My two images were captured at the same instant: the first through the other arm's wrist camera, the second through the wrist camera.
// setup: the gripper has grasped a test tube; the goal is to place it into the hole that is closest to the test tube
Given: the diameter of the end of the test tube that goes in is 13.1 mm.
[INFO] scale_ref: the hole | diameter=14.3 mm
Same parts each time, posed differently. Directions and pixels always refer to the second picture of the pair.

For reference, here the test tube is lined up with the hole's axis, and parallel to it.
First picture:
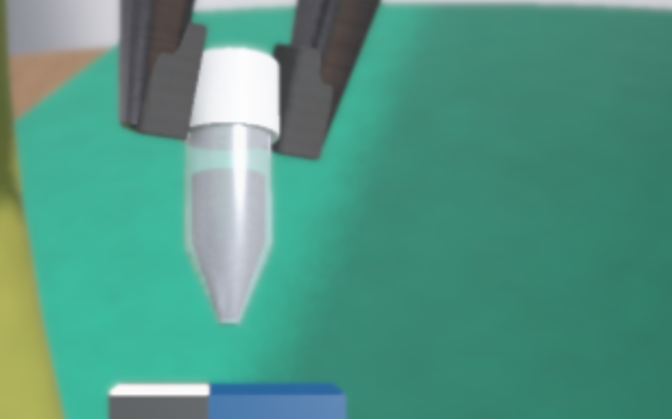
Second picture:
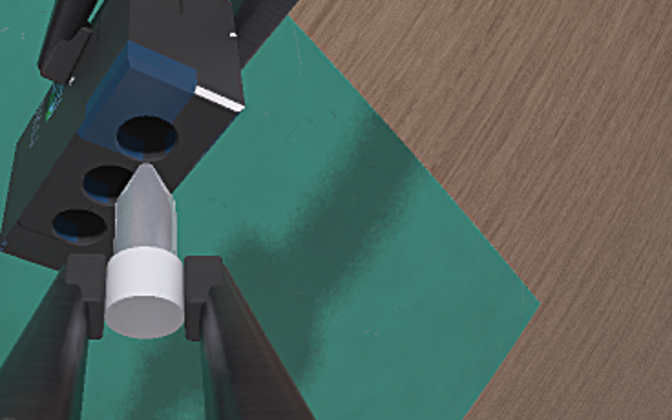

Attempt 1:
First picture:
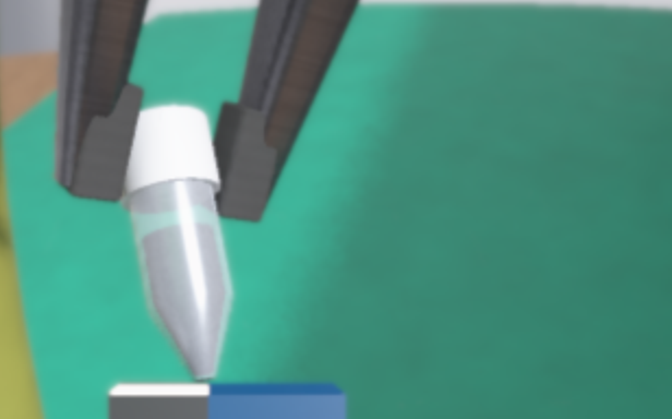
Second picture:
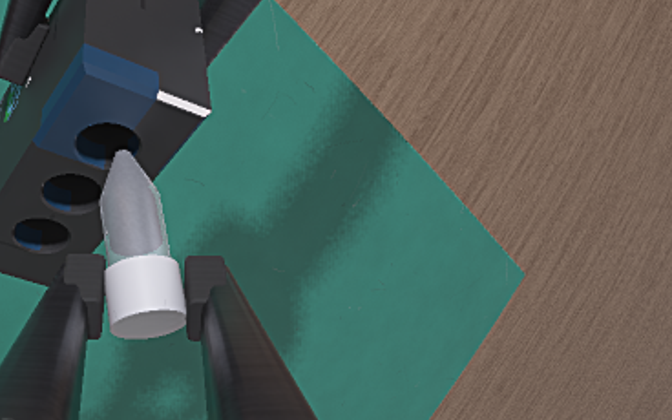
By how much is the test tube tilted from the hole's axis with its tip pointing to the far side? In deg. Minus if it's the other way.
-9
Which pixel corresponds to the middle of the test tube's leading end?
(122, 154)
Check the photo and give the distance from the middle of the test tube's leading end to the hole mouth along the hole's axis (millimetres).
1.1 mm
